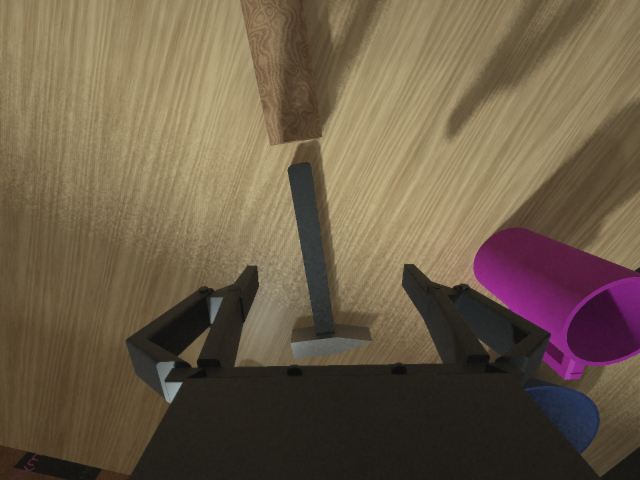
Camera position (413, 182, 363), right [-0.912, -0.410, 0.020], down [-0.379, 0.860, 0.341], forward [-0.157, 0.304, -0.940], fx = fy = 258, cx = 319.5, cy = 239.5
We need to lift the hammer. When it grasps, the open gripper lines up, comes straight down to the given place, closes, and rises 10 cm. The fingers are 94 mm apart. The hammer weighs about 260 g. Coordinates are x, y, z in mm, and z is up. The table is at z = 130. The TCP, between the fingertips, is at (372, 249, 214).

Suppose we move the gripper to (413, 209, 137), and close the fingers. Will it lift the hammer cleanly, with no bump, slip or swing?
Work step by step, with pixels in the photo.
Open fingertips: (247, 178) and (356, 178)
Their height above the table: 7 mm
Way in: clear.
The fingers overlap it by 9 mm from their tips.
Width at the pads: 20 mm
Once gripped, the pads press on it head-on.
Weight: about 260 g
Center of mass: (323, 330), 158 mm horizontally from the middle of where it's gripped
That's more twist than the pads can resist.
Answer: No.

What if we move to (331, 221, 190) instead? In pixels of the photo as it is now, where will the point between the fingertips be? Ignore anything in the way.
(395, 248)

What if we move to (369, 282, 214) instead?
(315, 316)
